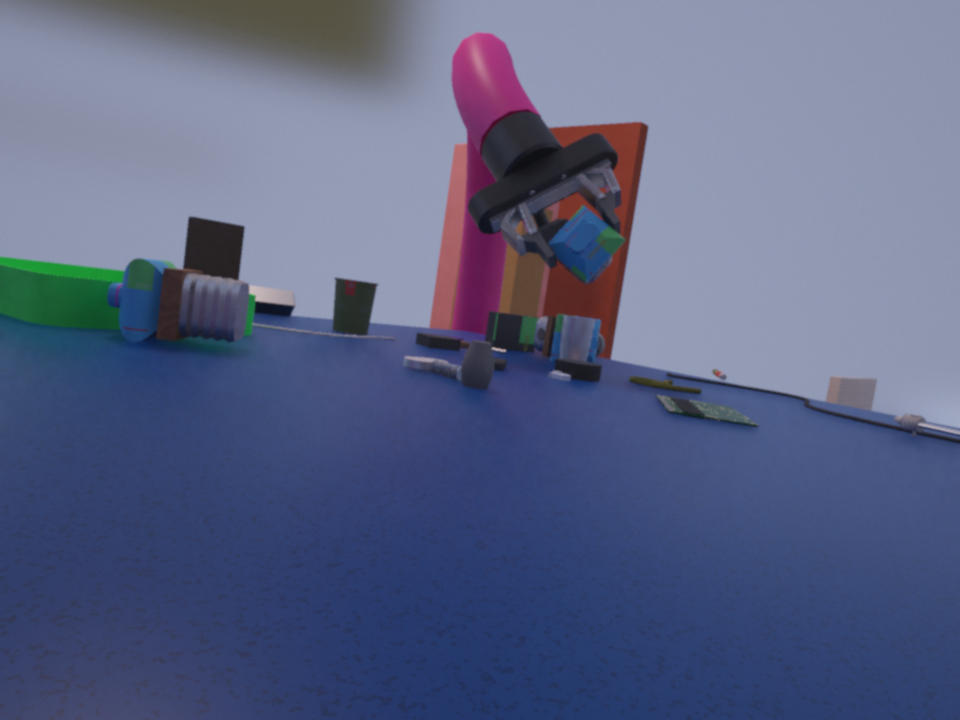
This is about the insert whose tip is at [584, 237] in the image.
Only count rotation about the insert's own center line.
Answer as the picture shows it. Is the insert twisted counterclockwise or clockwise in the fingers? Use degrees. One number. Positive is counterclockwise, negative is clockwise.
19
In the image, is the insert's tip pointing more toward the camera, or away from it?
Toward
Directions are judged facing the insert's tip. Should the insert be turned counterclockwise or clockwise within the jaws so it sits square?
Clockwise
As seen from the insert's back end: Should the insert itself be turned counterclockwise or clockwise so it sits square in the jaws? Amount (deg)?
19 deg counterclockwise
